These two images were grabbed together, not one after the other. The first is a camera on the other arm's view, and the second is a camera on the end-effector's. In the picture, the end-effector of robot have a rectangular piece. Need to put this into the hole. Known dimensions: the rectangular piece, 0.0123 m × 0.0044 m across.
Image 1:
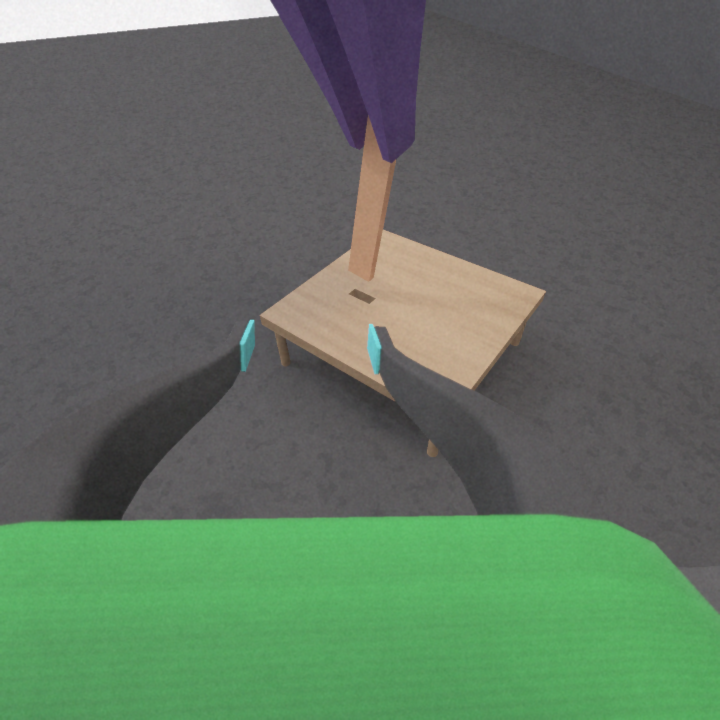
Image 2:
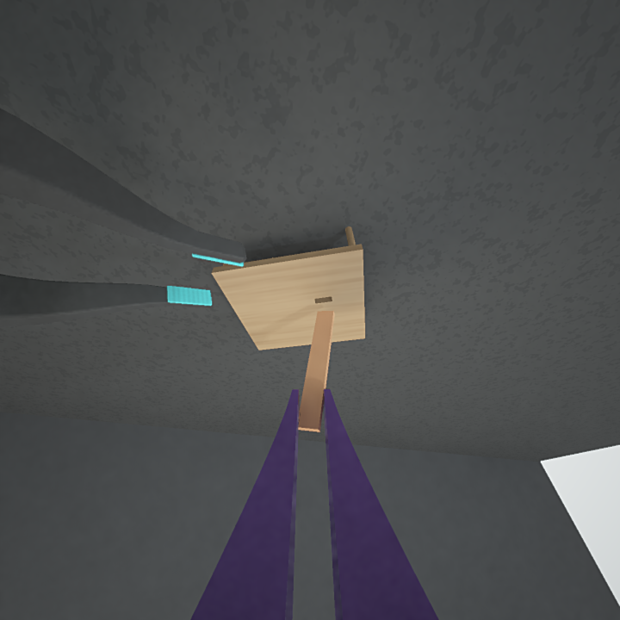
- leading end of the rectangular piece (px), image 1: (360, 273)
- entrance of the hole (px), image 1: (362, 296)
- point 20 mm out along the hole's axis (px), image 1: (361, 262)
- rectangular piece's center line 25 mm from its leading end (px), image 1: (367, 231)
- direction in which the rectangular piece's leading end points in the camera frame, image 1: [-0.12, 0.60, 0.79]
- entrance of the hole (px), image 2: (323, 300)
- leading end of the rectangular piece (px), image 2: (326, 312)
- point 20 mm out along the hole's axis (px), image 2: (324, 319)
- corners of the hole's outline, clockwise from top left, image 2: (314, 298), (331, 296), (332, 301), (315, 303)
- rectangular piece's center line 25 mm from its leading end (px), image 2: (321, 340)
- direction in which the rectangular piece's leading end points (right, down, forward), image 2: [0.16, -0.76, 0.63]
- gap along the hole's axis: 12.5 mm
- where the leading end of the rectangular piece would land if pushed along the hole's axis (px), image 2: (325, 300)
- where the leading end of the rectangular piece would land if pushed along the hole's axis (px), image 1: (361, 294)
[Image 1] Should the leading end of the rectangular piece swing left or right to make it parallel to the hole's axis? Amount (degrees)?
right, 8°
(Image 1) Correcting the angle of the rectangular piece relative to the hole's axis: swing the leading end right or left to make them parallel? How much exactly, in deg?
right, 8°
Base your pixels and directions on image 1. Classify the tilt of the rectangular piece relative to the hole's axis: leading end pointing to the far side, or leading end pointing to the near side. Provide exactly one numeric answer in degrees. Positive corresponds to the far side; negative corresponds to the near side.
6
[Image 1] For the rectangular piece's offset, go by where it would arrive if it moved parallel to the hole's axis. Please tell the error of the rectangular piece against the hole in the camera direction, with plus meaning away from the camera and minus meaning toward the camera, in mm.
+1.7 mm
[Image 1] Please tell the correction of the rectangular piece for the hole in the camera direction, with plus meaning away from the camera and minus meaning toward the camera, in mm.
-1.7 mm
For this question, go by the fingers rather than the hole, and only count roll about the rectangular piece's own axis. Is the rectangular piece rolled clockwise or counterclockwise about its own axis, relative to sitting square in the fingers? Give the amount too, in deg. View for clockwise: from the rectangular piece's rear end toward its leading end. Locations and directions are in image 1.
counterclockwise, 14°
